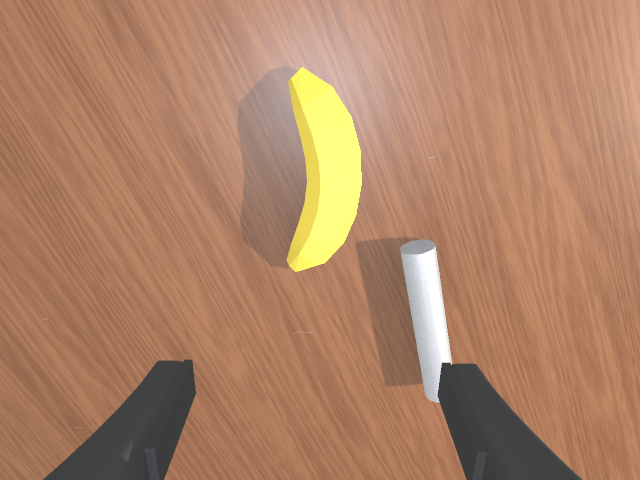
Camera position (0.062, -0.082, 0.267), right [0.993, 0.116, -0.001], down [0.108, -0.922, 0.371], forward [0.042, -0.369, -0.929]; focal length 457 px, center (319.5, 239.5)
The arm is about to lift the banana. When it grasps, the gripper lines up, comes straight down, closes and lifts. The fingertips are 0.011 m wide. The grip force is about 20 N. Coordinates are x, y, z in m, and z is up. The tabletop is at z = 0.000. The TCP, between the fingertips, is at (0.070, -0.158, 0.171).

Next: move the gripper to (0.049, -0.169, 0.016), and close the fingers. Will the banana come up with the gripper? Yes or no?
No

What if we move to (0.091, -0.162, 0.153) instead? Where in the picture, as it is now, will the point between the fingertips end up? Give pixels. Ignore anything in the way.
(384, 355)

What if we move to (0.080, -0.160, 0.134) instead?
(347, 313)

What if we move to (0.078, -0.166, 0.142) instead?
(338, 340)

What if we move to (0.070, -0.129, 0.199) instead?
(334, 345)
